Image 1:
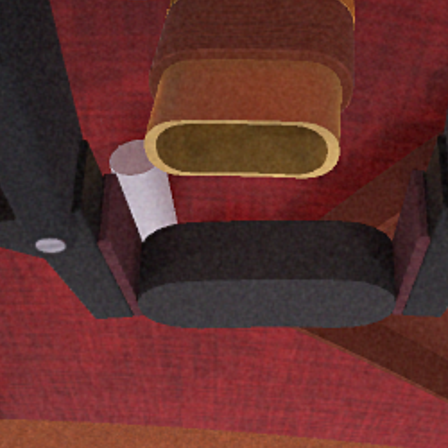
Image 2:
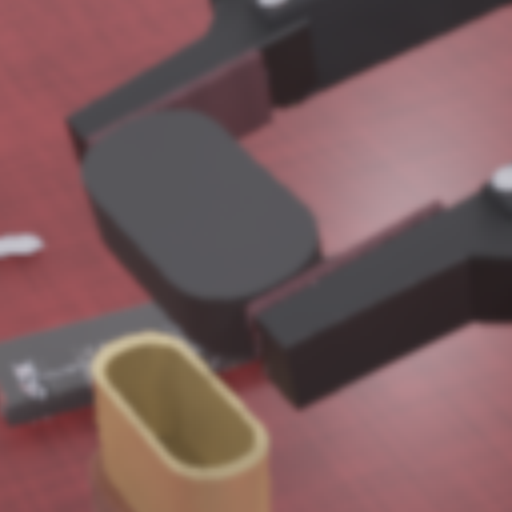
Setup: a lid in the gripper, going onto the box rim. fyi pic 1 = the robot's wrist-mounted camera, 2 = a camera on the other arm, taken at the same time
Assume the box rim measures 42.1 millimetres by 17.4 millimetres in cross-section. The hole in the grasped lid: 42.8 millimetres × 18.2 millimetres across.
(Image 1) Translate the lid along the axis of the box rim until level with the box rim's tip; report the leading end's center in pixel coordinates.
(277, 138)
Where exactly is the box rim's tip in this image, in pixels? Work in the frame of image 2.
(177, 402)
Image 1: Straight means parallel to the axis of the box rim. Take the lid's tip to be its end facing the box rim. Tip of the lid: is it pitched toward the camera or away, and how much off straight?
Toward, 11.3°
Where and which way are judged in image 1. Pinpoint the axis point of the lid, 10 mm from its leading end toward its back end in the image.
(266, 294)
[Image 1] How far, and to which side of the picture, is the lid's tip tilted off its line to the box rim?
4.5° to the left
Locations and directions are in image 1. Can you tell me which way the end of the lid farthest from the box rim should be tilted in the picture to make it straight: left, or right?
Left
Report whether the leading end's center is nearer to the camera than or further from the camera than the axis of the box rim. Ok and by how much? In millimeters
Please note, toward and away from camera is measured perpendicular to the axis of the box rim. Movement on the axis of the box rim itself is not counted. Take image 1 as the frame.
nearer, 4 mm
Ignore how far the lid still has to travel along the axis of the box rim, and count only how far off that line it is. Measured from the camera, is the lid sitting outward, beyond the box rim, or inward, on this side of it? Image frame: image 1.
Inward
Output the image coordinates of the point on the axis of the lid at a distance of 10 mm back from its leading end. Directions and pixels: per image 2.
(197, 209)
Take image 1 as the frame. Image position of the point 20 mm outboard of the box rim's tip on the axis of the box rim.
(232, 214)
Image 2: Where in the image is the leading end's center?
(209, 259)
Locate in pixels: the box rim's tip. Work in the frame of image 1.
(241, 149)
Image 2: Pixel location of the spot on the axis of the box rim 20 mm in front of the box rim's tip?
(170, 304)
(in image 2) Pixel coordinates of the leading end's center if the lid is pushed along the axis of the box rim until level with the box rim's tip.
(218, 420)
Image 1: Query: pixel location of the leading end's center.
(267, 248)
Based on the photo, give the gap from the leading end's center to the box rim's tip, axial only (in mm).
32 mm
